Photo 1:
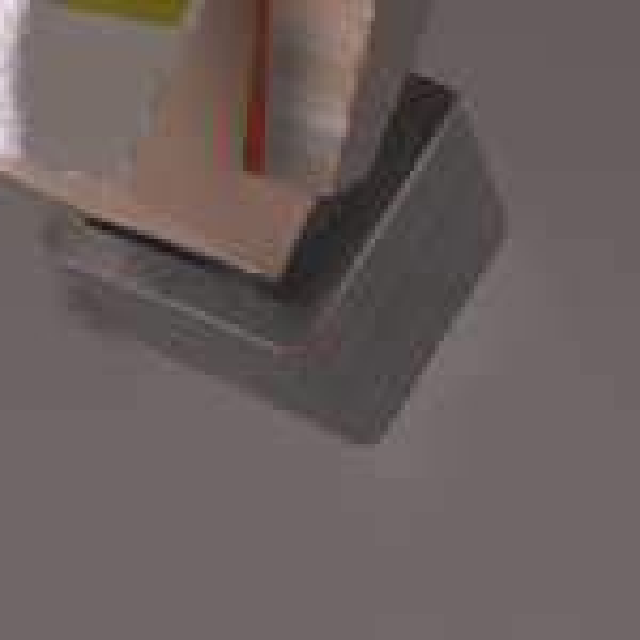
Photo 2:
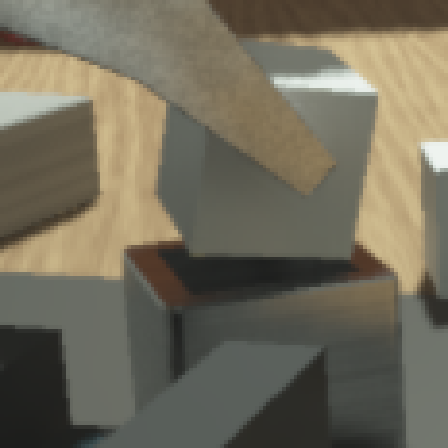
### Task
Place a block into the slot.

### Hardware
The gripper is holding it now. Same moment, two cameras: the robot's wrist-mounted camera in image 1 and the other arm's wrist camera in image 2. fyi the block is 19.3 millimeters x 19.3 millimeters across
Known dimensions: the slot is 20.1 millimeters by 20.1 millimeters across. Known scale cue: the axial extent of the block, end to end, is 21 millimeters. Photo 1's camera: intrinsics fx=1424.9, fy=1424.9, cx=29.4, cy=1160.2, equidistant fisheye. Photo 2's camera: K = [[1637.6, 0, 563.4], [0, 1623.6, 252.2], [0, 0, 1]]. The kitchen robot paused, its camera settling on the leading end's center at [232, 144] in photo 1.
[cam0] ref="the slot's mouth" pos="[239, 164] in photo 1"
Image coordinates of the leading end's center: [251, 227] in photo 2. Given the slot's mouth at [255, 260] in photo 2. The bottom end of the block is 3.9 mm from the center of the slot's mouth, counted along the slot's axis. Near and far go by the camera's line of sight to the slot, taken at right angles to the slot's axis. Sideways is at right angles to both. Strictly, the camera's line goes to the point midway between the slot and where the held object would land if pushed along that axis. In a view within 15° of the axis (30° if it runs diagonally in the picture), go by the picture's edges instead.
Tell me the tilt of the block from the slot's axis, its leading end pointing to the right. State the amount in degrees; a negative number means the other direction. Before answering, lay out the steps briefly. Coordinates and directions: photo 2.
Leading end at [251, 227]
20 mm back along its center line: [275, 69]
If it were straight, that would be at [239, 65]
The difference has a component of 35.0 px to the right
At about 8.67 px/mm, that's 35.0 / 8.67 = 4.0 mm
Its top leans asin(4.0 / 20) = 12° that way, so its leading end points to the left
So: -12
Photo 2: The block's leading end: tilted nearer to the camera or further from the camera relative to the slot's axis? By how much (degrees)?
further, 5 degrees
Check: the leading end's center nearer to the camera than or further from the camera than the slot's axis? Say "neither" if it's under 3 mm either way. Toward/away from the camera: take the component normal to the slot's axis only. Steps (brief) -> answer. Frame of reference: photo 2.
Photo 2: leading end at [251, 227], slot at [255, 260]
Photo 1: leading end at [232, 144], slot at [239, 164]
Let g be the gap along the axis, d the offset away from photo 2's camera, and s the offset to the right in photo 2
s ≈ -0.2 mm
In photo 2 it looks 4.0 mm out along the axis: 0.96 g + 0.29 d = 4.0
In photo 1 it looks 1.7 mm out along the axis: 0.59 g - 0.78 d - 0.23 s = 1.7
Solving: g = 3.9 mm, d = 0.8 mm
So: neither
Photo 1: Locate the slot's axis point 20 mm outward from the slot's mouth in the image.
[141, 36]
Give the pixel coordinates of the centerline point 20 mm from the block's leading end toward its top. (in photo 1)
[77, 44]
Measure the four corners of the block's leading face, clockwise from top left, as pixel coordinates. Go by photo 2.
[155, 196], [305, 203], [351, 260], [190, 255]
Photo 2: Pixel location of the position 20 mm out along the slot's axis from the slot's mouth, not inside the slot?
[243, 99]
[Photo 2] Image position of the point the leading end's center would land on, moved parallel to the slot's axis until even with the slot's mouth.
[253, 258]
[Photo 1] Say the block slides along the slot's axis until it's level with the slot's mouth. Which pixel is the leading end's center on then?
[248, 167]
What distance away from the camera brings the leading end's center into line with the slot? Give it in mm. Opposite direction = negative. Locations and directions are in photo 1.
+0.8
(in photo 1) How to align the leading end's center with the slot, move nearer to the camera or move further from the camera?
further
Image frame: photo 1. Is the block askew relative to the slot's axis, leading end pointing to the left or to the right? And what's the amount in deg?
right, 13 degrees
